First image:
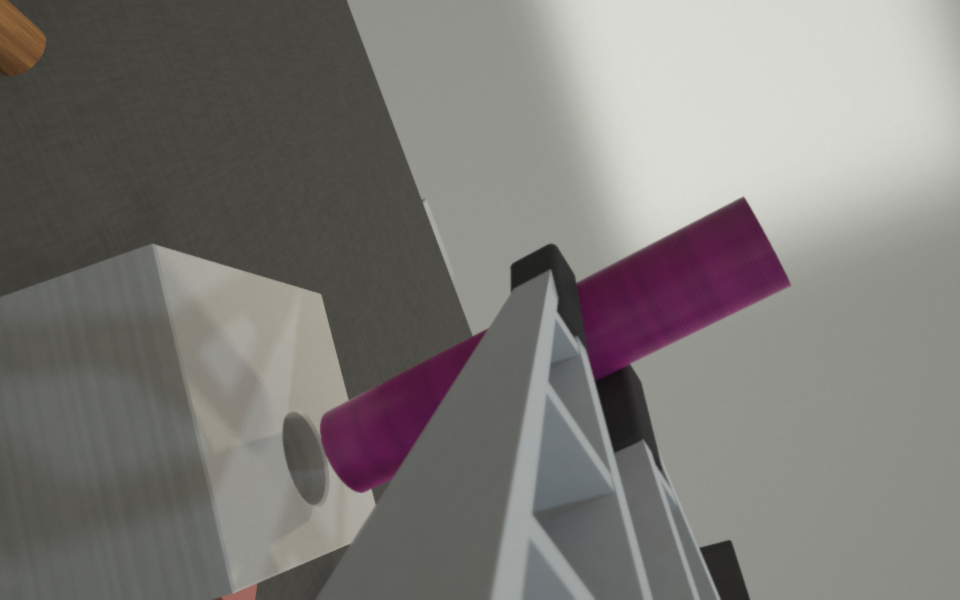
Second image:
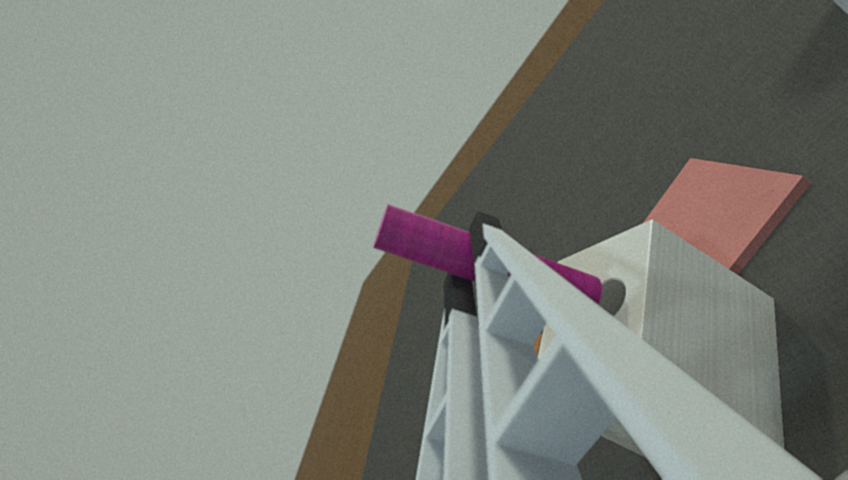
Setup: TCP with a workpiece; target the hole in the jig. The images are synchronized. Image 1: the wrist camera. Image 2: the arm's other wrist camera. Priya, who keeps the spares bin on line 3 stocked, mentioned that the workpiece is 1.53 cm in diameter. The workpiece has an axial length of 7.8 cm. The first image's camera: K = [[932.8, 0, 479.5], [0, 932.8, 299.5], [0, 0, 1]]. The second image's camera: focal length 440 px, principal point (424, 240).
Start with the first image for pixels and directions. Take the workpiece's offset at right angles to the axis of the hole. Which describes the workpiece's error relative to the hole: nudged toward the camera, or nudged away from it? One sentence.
It's nudged toward the camera.

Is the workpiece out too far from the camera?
No

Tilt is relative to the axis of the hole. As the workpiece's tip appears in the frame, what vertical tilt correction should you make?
Tip tilted up

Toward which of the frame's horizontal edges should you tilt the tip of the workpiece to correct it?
Toward the top edge

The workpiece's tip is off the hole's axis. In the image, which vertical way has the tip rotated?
Down

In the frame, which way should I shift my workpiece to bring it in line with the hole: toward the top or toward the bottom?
top

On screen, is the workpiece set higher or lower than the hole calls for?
lower

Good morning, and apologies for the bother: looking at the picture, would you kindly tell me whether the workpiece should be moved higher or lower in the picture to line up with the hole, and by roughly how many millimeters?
Higher, by 1 mm

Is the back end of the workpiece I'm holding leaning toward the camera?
Yes.

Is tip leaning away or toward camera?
away

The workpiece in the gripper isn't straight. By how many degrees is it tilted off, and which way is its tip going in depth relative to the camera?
6°, tip away from the camera
